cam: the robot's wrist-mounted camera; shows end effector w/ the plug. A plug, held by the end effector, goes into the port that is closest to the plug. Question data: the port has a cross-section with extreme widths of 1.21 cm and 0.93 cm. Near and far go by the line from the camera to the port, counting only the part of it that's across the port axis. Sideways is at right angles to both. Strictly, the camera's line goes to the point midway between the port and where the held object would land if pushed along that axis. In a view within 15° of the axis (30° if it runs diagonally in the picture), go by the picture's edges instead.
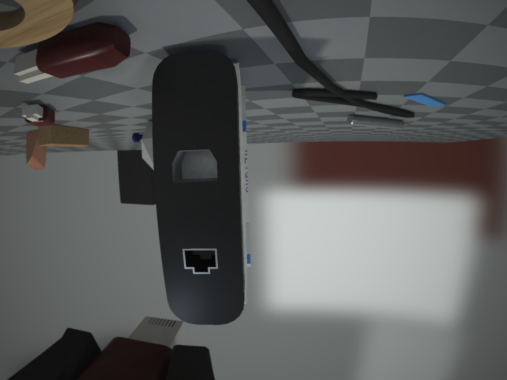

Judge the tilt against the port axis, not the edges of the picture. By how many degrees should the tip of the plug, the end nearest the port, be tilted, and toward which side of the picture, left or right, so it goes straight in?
5° to the left

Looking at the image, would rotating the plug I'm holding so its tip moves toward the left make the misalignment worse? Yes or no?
No

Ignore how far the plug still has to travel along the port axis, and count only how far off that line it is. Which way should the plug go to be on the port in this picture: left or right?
right

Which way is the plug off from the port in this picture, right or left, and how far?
Left, 1 mm

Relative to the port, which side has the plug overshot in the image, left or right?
Left

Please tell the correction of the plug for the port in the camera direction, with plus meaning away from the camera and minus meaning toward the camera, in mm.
-9 mm
